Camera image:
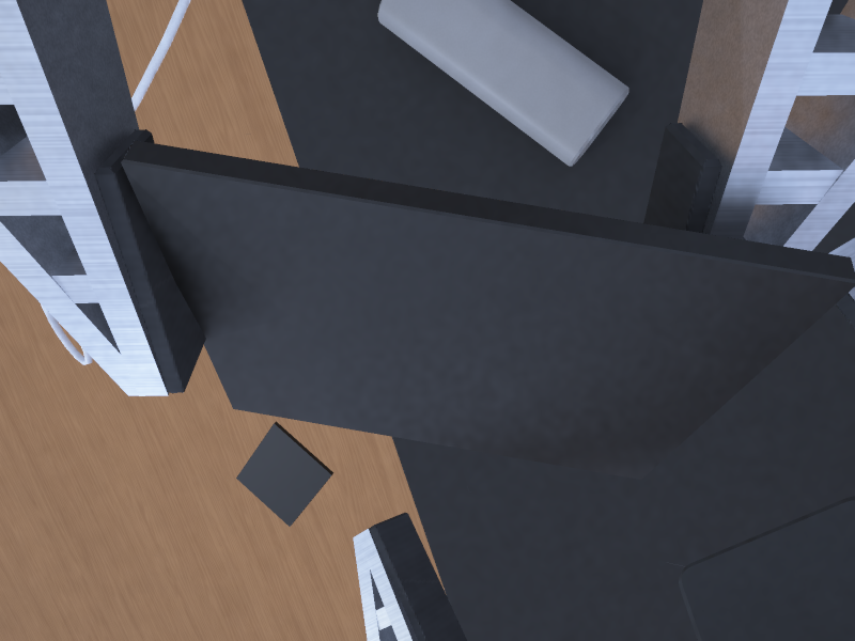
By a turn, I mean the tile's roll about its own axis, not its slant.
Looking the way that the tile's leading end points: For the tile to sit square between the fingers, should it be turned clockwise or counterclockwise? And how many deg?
counterclockwise, 10°

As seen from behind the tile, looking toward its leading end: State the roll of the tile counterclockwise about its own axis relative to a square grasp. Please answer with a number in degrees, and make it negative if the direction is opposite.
-10

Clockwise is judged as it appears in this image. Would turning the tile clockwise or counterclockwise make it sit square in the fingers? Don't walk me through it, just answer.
counterclockwise
